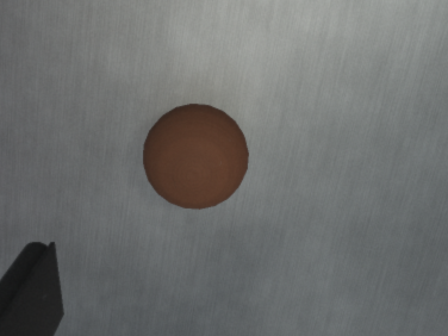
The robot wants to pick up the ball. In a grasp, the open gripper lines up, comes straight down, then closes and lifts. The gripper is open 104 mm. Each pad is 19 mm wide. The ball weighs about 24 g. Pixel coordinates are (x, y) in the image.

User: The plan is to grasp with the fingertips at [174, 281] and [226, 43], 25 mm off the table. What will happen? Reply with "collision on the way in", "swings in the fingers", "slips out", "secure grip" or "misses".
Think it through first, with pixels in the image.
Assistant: Way in: clear.
The fingers overlap it by 17 mm from their tips.
Width at the pads: 41 mm
Once gripped, the pads press on it about 10° from head-on.
Weight: about 24 g
Center of mass: [196, 156], 2 mm horizontally from the middle of where it's gripped
The pads can hold that.
Answer: secure grip
